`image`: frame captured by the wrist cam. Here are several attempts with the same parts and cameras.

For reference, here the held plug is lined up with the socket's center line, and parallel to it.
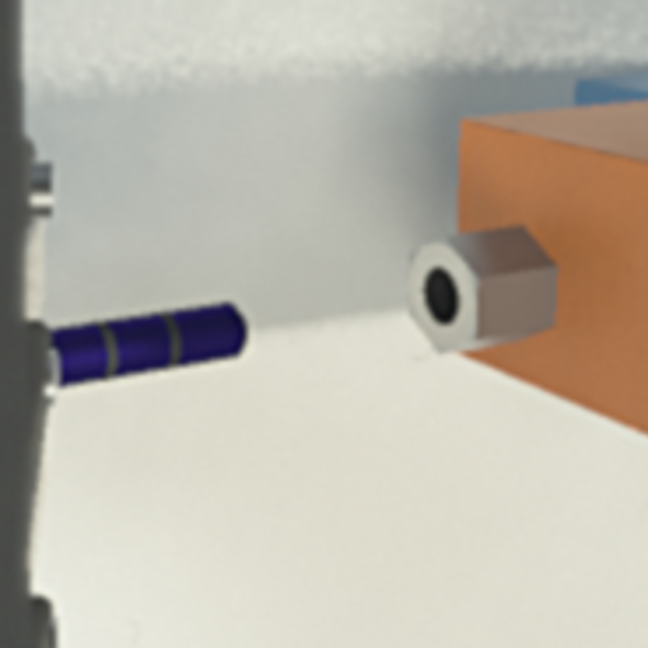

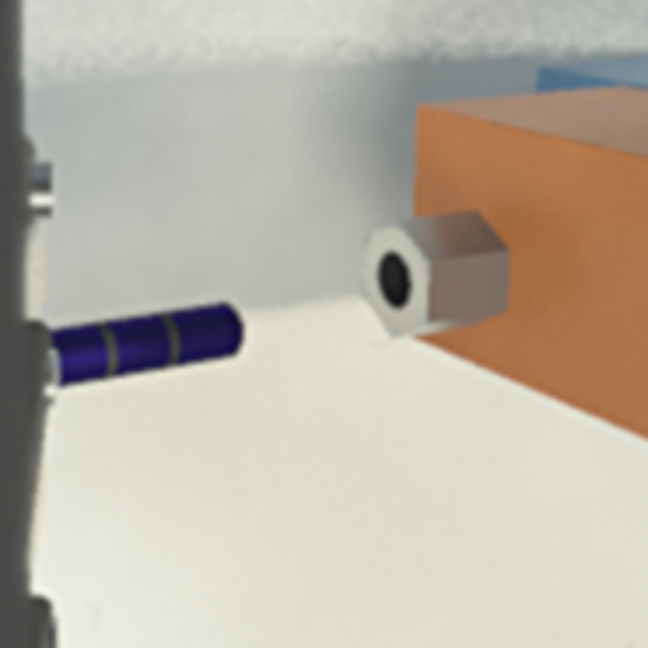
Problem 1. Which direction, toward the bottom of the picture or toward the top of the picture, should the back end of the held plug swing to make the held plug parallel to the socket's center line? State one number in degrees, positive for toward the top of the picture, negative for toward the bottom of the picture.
0
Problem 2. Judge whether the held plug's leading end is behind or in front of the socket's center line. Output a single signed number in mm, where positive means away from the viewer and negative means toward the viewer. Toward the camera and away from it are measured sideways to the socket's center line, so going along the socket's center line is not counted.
-1.9
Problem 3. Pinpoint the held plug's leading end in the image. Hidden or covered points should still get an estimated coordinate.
(234, 328)

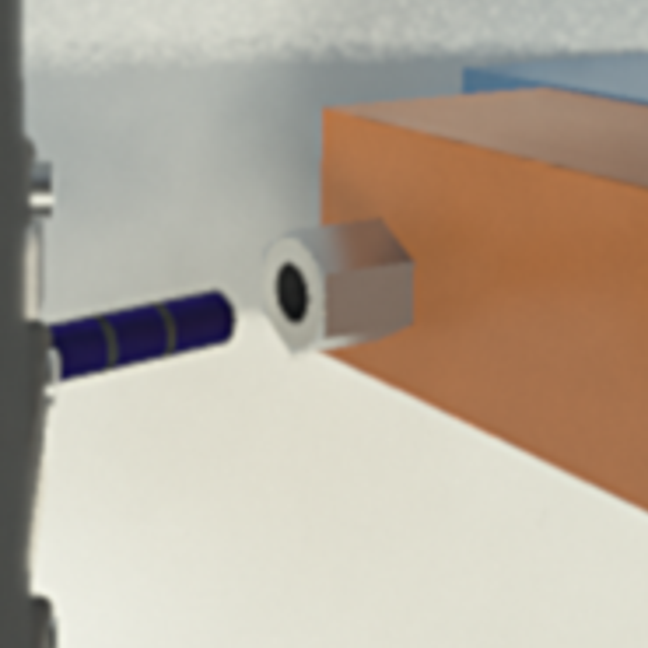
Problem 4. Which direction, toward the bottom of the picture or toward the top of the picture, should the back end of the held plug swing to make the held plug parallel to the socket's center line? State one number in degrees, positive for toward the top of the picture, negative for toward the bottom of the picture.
3
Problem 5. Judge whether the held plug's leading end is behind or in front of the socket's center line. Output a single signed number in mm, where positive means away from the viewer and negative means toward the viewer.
3.0
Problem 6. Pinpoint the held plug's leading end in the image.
(225, 315)

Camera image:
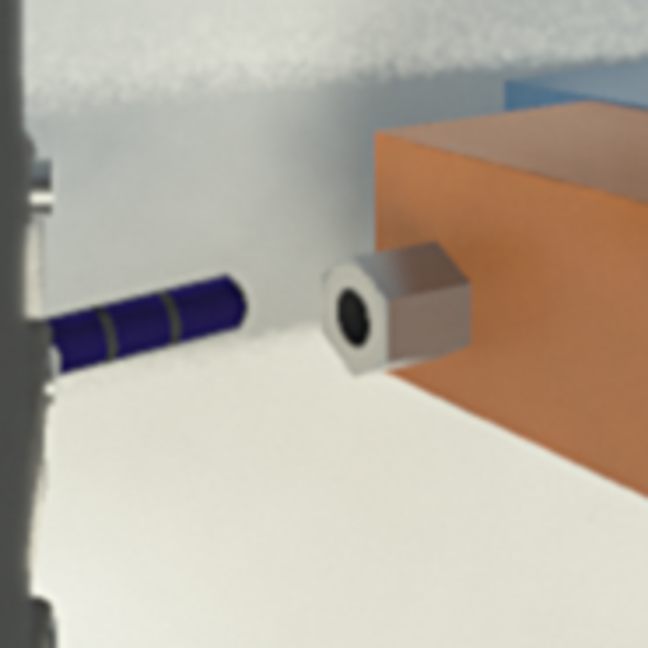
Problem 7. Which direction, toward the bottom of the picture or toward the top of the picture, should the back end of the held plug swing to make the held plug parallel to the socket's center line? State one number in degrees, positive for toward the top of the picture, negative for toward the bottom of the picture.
3
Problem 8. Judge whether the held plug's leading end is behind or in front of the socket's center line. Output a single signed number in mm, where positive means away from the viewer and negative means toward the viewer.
-2.6
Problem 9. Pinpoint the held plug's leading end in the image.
(237, 300)

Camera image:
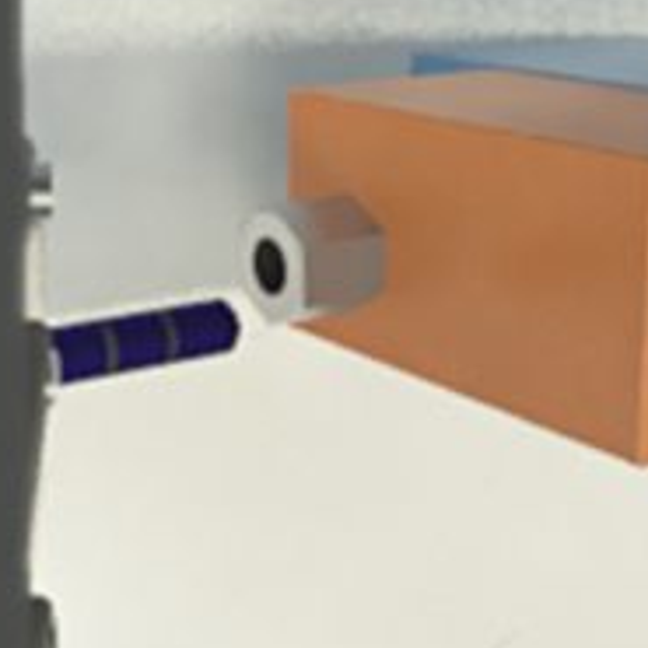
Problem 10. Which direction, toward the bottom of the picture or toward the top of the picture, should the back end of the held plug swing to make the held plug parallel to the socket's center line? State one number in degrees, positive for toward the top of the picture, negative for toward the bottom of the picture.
0
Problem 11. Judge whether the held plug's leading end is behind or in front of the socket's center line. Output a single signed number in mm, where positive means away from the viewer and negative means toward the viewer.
-3.3
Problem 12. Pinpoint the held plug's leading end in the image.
(229, 324)

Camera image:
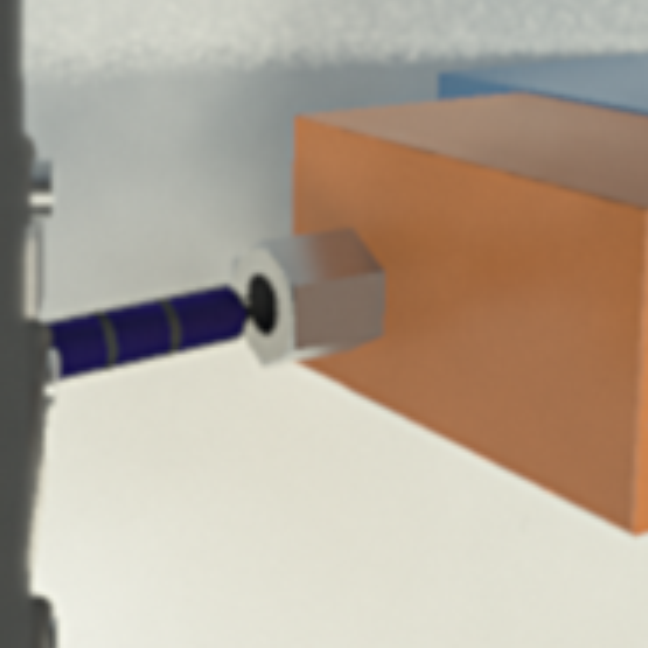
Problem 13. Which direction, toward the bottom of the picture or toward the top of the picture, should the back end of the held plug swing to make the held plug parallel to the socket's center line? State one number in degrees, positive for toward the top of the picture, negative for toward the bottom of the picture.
3
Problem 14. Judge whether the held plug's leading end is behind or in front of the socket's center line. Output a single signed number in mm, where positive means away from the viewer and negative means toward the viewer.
-1.2
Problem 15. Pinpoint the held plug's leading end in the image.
(237, 310)

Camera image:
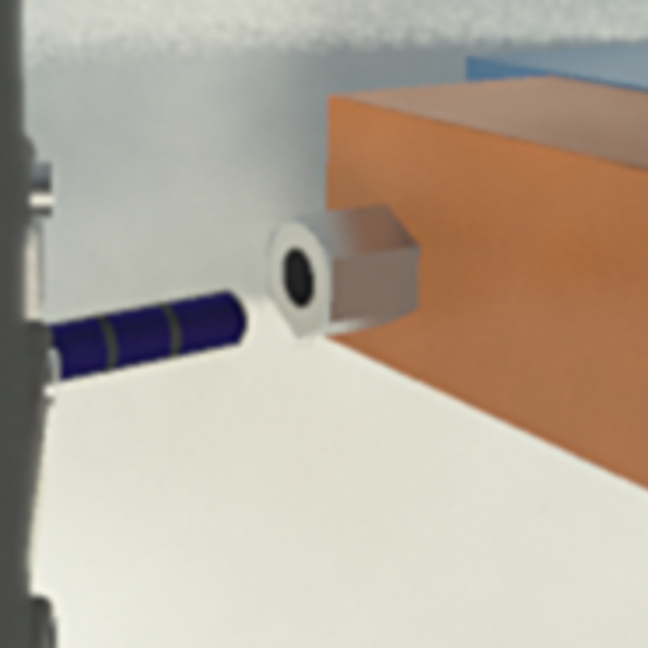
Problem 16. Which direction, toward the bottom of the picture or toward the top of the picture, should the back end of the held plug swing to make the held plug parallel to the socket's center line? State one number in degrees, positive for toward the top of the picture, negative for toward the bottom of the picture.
2
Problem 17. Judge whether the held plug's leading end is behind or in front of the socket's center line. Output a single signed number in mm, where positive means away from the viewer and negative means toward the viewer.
-0.9
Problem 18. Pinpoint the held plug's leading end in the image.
(238, 316)
